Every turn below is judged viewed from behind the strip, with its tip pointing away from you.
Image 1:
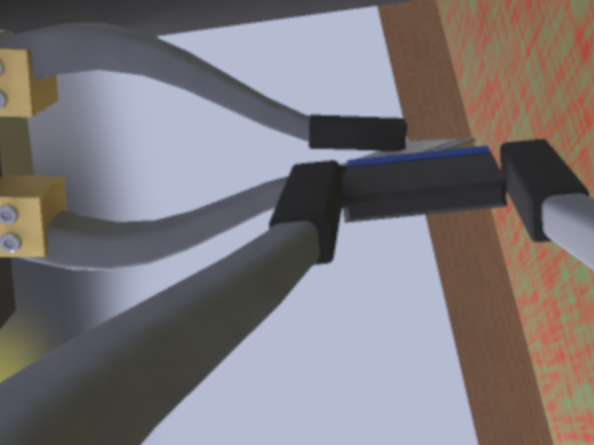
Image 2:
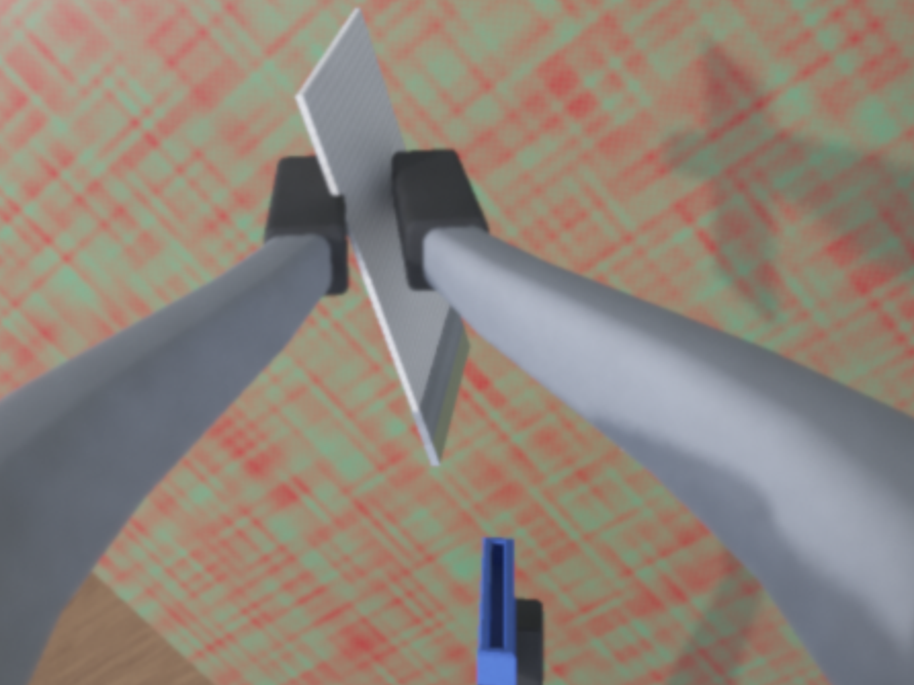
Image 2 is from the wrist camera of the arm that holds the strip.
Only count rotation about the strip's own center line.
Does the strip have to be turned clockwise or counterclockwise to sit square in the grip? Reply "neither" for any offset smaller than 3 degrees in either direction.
Counterclockwise
